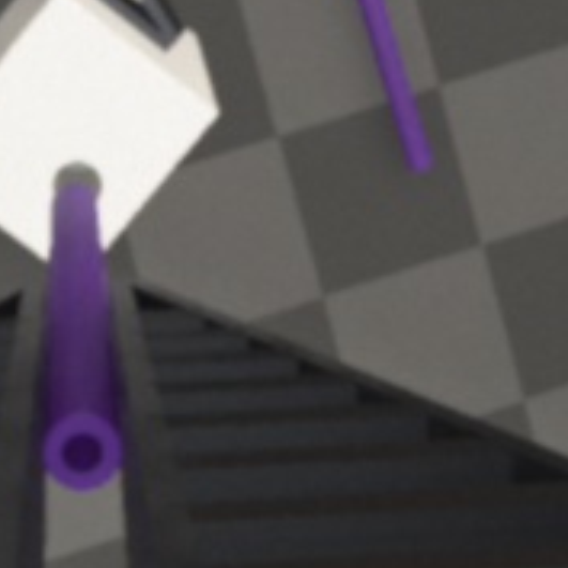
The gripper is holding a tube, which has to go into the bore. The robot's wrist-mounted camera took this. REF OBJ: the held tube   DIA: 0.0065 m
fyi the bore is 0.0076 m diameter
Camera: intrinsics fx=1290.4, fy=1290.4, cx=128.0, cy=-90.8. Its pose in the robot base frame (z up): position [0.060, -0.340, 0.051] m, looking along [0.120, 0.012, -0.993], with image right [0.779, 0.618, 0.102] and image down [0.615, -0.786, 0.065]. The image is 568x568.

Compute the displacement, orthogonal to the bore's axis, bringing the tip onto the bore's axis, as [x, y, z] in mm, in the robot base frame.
[1.8, -2.1, -0.2]

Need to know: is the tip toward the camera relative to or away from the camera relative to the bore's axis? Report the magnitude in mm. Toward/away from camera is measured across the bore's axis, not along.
Toward, 2.7 mm

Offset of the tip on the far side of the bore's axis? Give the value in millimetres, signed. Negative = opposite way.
-2.7

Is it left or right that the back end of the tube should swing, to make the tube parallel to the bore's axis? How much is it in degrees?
Left, 1.4 degrees

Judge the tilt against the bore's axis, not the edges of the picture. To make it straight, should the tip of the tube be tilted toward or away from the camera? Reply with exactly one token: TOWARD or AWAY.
TOWARD

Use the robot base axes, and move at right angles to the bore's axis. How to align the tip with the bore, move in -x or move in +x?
+x

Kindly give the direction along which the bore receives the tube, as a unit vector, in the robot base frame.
[0.01, 0.12, -0.99]

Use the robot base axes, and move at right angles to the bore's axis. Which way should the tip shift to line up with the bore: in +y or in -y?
-y

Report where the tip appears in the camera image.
[74, 206]

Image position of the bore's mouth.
[77, 185]

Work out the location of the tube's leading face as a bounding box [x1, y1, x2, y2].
[50, 182, 98, 229]

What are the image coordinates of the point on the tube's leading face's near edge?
[75, 182]

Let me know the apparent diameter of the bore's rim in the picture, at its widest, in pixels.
52 px

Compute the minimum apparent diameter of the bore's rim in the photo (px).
49 px

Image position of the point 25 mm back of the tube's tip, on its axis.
[76, 267]

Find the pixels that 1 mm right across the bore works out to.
6.8

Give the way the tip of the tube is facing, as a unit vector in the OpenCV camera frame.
[-0.05, -0.05, 1.00]

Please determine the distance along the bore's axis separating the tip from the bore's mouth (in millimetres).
14.9 mm

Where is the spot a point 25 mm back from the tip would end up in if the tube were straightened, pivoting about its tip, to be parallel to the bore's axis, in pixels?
[69, 287]

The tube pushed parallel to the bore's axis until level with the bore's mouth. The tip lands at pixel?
[76, 167]
